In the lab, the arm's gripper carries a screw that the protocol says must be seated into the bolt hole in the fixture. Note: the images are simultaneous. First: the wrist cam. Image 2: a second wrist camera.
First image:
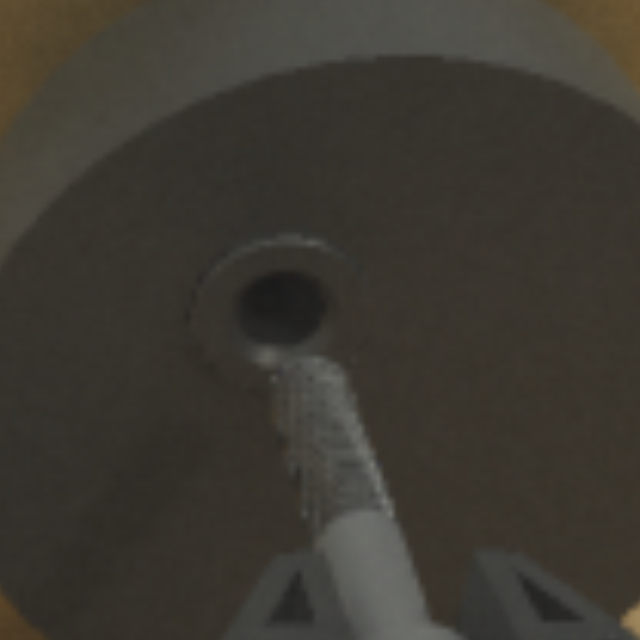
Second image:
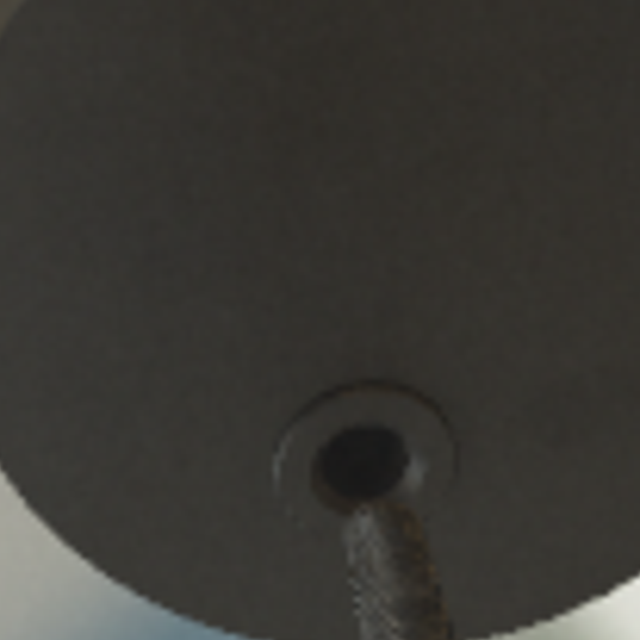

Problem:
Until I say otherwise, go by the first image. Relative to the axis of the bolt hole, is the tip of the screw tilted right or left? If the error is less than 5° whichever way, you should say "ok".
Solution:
ok
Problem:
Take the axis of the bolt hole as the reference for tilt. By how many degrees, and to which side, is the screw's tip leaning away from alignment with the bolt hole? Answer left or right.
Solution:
3 degrees, left
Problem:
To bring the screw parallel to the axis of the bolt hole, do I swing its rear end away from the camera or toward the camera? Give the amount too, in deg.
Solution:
Toward, 1°
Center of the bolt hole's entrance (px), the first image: (283, 319)
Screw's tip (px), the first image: (308, 388)
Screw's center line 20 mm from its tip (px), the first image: (351, 527)
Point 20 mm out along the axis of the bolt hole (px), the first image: (311, 440)
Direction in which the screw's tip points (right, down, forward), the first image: [-0.06, -0.62, 0.78]
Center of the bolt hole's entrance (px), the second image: (367, 470)
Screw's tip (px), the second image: (382, 534)
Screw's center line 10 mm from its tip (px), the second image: (398, 595)
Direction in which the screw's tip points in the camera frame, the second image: [0.02, -0.57, 0.82]
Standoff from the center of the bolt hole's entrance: 11.9 mm
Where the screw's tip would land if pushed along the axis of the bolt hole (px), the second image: (362, 465)
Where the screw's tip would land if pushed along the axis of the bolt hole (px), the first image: (291, 319)
